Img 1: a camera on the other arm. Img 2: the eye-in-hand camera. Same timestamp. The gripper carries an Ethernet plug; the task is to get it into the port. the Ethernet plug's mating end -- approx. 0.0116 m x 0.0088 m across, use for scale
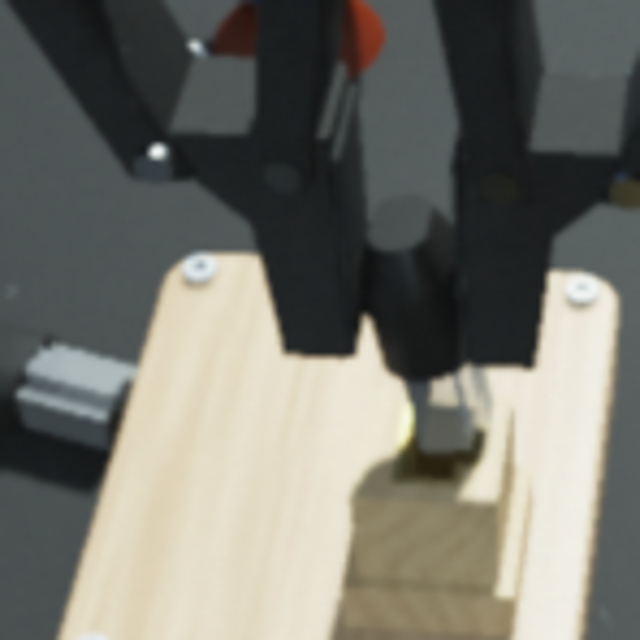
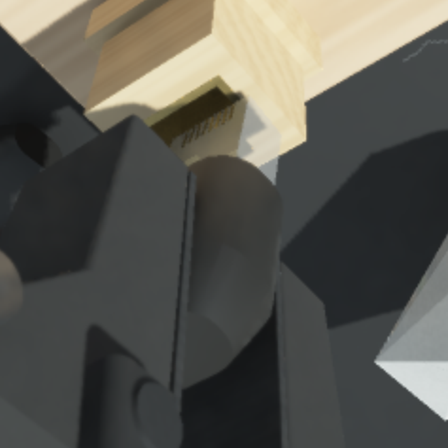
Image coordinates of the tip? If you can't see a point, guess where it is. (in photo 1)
(452, 419)
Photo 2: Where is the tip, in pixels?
(227, 135)
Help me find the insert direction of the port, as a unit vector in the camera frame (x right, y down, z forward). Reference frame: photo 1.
[0.00, 0.70, 0.71]
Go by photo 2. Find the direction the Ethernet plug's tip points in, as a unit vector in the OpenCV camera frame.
[0.10, -0.42, 0.90]
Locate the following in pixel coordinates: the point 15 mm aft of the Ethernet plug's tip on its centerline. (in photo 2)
(209, 210)
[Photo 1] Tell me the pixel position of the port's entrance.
(432, 445)
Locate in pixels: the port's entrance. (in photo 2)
(195, 127)
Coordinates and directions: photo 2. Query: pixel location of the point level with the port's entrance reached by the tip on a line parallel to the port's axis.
(227, 127)
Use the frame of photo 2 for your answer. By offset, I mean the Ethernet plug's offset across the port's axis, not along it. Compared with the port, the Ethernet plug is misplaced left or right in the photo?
Right
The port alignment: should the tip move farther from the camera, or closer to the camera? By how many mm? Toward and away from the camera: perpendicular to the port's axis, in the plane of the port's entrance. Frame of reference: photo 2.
0 mm
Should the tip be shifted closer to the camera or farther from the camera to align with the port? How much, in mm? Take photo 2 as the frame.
0 mm
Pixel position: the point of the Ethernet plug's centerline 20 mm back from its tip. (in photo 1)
(423, 312)
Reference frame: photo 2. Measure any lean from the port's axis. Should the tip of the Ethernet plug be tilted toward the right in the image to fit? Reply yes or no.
no
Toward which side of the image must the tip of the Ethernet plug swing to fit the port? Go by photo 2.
Left
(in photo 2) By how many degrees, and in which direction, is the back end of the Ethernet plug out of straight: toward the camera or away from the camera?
6°, toward the camera
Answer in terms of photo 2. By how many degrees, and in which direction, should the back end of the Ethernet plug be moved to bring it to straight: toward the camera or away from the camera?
6°, away from the camera
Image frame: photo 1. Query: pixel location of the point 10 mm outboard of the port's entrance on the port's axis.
(428, 392)
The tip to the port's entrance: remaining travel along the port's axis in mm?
2 mm
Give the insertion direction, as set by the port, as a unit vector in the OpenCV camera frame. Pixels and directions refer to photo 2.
[0.02, -0.52, 0.86]
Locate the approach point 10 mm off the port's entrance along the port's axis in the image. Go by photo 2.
(189, 181)
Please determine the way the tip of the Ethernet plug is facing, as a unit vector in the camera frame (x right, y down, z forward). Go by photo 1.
[0.14, 0.70, 0.70]
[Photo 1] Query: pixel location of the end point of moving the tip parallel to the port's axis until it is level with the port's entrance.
(452, 428)
